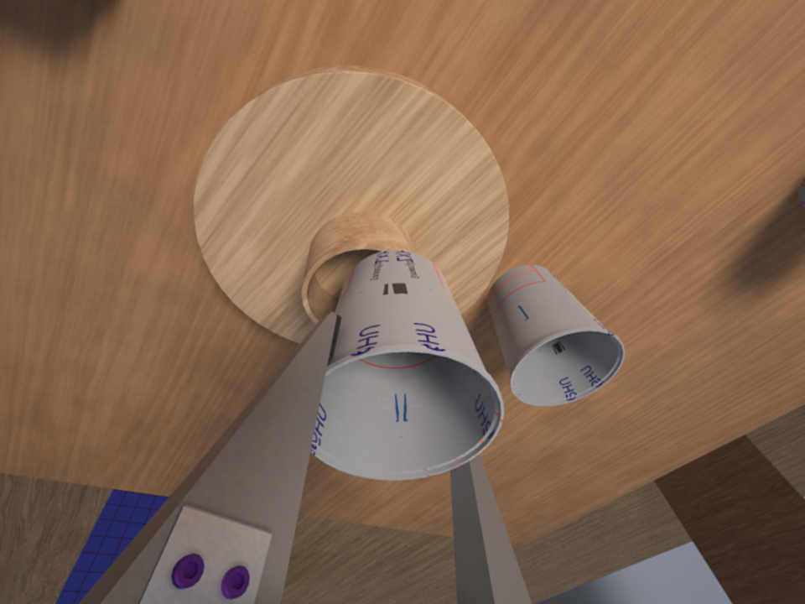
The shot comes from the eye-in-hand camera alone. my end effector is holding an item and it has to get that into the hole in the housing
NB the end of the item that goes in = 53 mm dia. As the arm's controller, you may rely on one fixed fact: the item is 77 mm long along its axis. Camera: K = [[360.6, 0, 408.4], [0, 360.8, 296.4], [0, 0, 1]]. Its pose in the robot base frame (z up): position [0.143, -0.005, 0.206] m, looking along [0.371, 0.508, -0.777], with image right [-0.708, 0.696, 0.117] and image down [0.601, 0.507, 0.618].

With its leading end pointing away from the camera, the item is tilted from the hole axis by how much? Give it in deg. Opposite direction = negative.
4
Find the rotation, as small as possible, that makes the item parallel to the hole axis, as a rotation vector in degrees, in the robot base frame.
[-5, 0, 0]
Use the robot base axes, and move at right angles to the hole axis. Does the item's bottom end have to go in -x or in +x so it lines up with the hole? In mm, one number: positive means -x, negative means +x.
-12.6
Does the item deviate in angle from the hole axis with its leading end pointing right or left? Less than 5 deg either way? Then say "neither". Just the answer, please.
neither
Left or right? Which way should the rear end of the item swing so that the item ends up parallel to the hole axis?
right
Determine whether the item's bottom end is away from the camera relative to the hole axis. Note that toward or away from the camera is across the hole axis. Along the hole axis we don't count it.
no
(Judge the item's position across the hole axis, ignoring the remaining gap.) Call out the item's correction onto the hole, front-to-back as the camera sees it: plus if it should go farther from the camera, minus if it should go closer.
+1.6 mm
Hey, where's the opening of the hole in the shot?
[364, 297]
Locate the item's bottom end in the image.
[395, 296]
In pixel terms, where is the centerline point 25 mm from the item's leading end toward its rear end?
[397, 327]
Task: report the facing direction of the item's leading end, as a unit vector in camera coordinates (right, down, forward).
[-0.06, -0.57, 0.82]
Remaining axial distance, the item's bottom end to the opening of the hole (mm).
3.2 mm
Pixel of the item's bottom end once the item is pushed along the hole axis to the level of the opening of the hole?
[395, 292]
